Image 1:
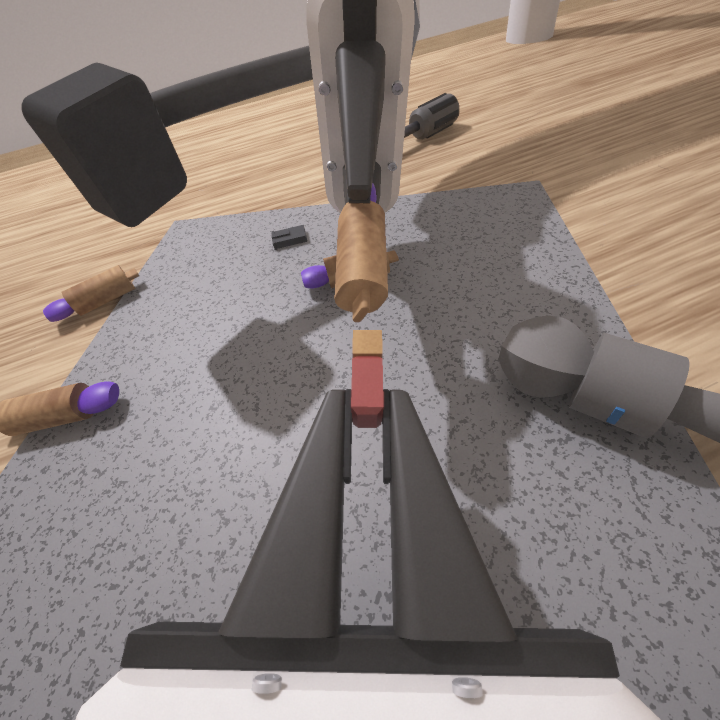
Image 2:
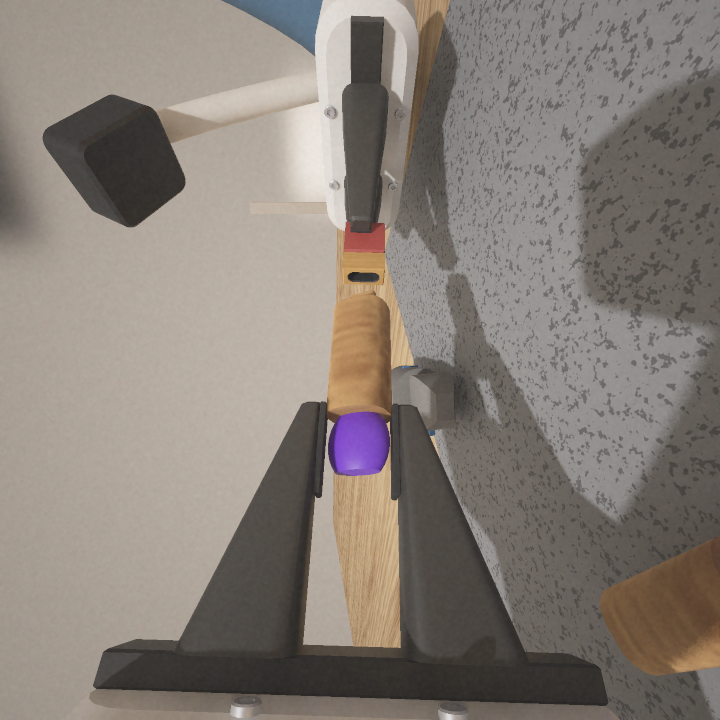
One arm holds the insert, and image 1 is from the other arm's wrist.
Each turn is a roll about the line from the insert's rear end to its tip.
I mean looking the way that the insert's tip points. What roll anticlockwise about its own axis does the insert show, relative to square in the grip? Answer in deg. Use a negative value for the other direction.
25

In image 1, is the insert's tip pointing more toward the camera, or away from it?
toward

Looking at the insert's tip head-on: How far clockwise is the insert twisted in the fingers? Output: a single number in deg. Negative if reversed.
25
